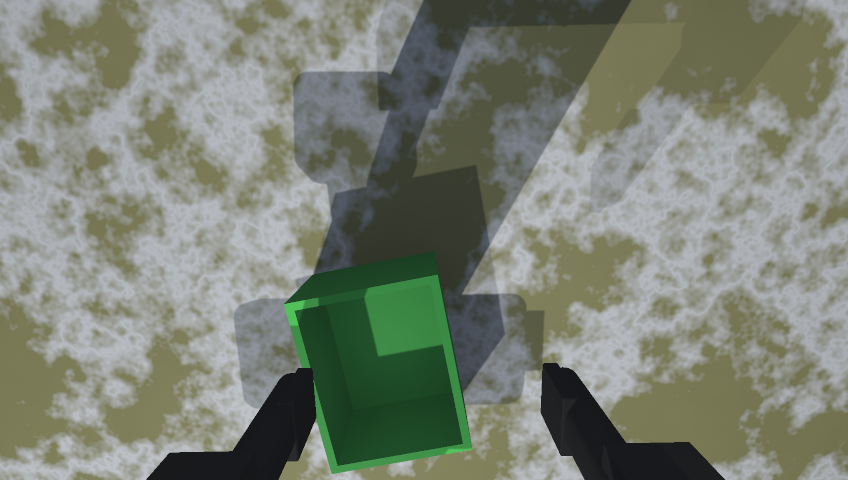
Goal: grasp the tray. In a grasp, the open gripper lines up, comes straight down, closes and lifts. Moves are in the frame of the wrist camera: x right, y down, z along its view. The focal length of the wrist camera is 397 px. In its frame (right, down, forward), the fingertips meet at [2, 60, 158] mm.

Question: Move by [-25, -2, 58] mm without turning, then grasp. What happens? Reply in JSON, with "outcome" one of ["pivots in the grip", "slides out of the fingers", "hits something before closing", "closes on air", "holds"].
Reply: {"outcome": "holds"}

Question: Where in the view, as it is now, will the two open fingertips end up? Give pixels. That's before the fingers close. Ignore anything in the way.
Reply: [298, 348] and [463, 345]

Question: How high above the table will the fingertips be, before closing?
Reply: 18 mm
